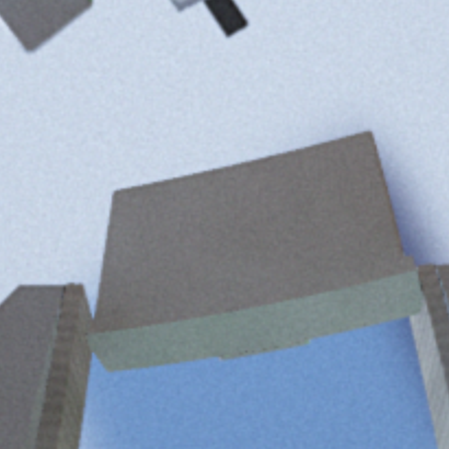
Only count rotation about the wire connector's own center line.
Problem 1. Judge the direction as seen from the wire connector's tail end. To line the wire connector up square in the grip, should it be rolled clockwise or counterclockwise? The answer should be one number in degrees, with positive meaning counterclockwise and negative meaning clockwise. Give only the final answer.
-13.4
